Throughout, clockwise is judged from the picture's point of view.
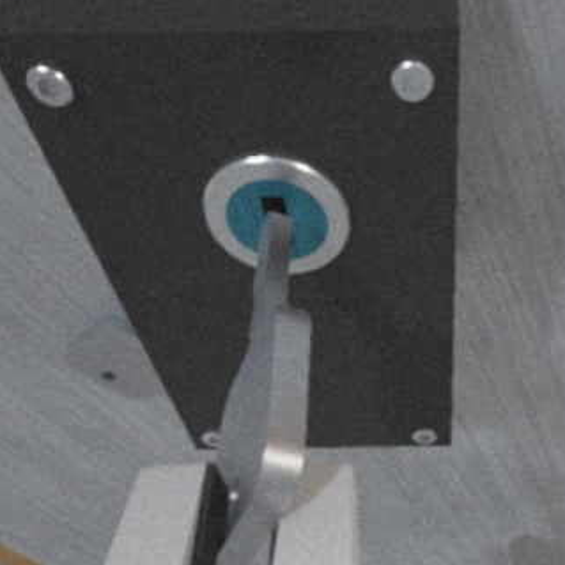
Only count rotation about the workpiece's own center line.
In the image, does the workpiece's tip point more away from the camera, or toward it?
Away
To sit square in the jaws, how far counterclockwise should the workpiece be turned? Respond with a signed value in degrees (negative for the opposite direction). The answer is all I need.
28
